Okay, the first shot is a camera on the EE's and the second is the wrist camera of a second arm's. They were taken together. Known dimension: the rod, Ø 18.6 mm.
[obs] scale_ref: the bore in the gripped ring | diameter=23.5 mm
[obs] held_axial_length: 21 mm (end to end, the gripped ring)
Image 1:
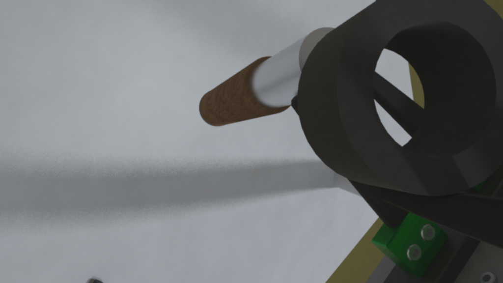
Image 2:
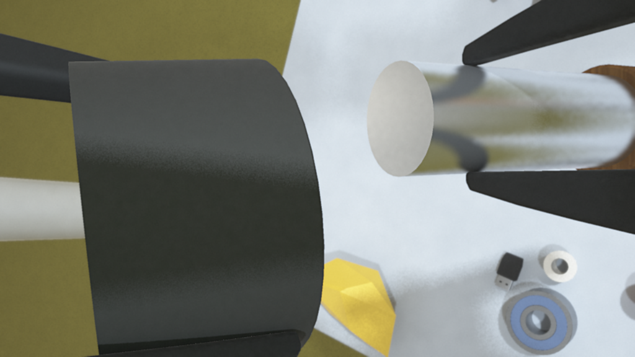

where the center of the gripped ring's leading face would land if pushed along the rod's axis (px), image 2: (429, 194)
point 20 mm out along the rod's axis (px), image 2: (282, 118)
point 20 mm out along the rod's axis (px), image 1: (368, 43)
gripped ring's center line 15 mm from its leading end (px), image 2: (143, 220)
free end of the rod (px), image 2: (397, 119)
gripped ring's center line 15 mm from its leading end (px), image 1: (416, 93)
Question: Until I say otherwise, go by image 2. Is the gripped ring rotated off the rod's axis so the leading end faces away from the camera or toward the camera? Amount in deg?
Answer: 3.3° toward
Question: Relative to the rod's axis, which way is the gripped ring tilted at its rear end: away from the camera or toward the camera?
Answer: away
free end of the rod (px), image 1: (329, 60)
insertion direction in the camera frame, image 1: [-0.28, 0.01, 0.96]
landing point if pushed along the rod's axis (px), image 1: (323, 110)
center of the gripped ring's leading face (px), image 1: (376, 101)
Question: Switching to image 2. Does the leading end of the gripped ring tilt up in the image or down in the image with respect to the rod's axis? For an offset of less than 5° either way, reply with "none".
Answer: none
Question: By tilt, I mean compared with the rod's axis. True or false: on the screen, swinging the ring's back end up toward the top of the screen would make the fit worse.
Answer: False
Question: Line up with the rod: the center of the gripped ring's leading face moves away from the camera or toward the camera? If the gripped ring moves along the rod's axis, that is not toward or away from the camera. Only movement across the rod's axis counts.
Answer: away
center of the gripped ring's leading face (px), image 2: (266, 204)
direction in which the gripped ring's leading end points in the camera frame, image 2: [0.92, -0.10, 0.39]
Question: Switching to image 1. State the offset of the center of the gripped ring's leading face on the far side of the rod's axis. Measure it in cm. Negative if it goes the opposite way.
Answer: -0.60
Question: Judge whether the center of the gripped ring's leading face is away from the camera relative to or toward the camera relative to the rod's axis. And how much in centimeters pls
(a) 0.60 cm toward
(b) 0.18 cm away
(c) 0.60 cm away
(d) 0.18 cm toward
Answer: a
